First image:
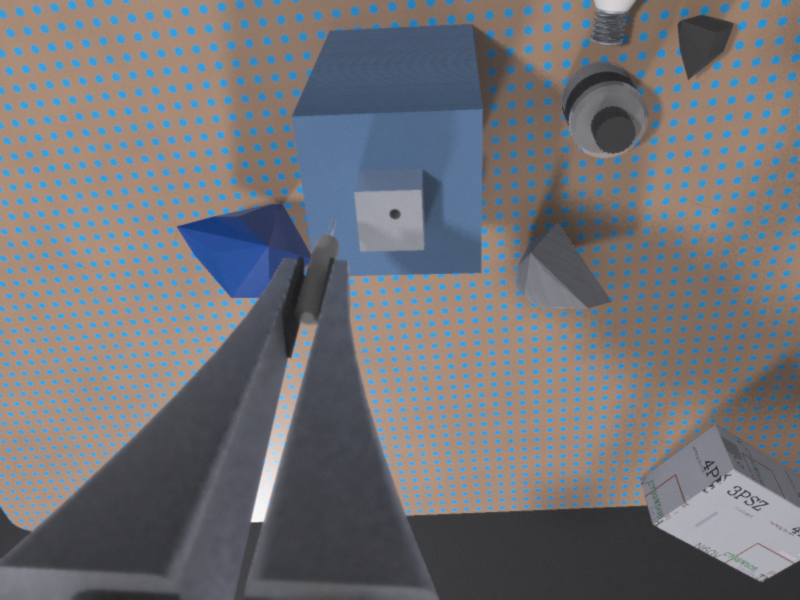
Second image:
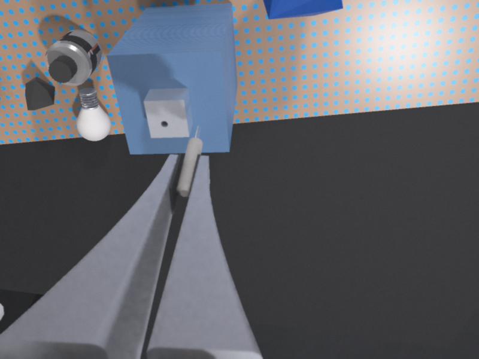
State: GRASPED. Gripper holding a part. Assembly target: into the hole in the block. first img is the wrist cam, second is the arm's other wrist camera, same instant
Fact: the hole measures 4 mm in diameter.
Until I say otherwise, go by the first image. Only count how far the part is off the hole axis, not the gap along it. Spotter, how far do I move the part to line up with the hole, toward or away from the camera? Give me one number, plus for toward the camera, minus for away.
+5 mm
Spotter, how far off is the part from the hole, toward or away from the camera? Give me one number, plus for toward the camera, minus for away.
-5 mm
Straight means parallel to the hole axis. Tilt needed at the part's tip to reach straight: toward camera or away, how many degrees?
Toward, 2°
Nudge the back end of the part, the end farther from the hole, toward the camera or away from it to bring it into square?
Away from it
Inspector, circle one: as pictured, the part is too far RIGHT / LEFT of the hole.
Left
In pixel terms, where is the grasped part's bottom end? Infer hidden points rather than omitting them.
(334, 217)
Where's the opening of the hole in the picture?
(395, 214)
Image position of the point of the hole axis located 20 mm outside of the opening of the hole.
(391, 244)
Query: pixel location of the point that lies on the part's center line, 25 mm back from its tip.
(325, 253)
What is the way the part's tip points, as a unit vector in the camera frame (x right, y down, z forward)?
[0.05, -0.55, 0.84]
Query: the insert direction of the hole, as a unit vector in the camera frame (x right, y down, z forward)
[0.05, -0.58, 0.81]
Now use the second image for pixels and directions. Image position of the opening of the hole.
(164, 124)
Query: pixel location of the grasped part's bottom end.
(199, 124)
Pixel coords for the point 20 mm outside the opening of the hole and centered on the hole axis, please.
(157, 142)
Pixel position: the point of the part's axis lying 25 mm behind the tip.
(194, 149)
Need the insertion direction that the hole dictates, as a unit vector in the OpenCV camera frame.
[0.05, -0.58, 0.81]
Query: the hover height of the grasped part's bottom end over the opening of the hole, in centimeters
0.1
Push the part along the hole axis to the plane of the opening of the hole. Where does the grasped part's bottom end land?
(200, 123)
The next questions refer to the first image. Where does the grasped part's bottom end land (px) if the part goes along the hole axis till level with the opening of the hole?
(335, 215)
